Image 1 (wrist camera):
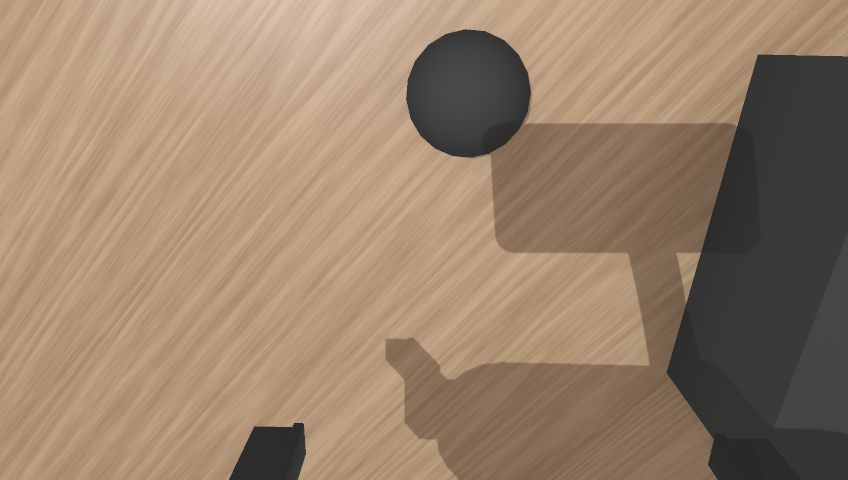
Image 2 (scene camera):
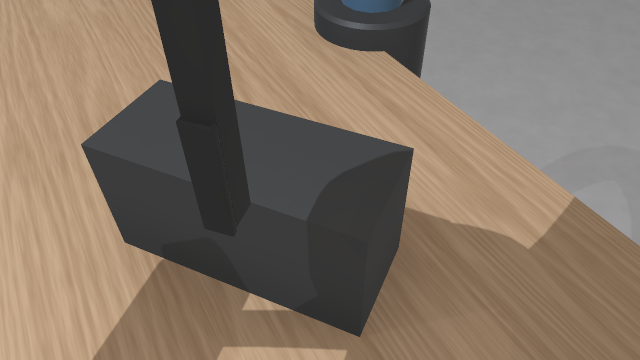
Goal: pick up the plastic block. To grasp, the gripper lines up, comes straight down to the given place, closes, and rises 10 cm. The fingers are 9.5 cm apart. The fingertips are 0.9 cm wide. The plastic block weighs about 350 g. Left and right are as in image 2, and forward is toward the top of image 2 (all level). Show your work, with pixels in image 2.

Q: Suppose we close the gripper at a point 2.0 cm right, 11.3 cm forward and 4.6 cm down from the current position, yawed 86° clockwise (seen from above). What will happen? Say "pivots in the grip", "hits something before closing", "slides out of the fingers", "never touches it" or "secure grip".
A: Open fingertips: [168, 161] and [376, 202]
Their height above the table: 4.0 cm
Way in: a finger hits the plastic block at [383, 171].
Answer: hits something before closing
